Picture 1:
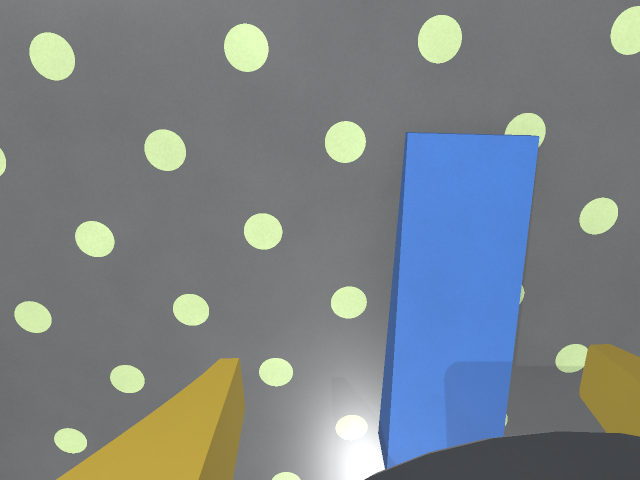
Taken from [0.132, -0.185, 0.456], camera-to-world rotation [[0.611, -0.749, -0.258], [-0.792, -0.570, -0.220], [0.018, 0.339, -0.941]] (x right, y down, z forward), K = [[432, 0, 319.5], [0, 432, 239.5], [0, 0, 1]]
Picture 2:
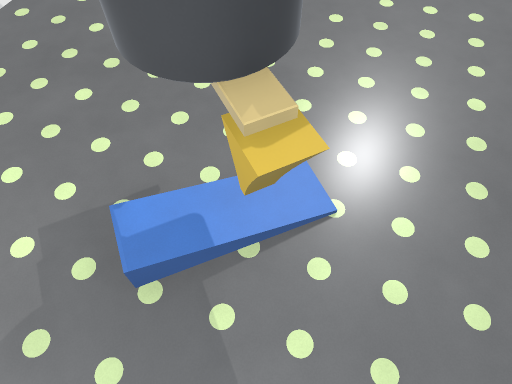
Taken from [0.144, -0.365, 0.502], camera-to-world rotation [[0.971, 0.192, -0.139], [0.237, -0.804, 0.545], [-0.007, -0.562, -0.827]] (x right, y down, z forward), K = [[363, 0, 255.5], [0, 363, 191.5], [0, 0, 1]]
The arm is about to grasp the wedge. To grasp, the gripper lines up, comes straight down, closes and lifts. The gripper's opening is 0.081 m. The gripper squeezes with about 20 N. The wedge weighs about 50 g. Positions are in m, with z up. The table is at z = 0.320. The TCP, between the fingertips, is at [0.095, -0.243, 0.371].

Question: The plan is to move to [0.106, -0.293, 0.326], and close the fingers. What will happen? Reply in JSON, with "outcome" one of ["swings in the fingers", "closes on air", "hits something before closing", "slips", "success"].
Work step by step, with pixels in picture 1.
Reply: Open fingertips: [396, 350] and [624, 341]
Their height above the table: 0.006 m
Way in: a finger hits the wedge at [392, 380].
Answer: {"outcome": "hits something before closing"}
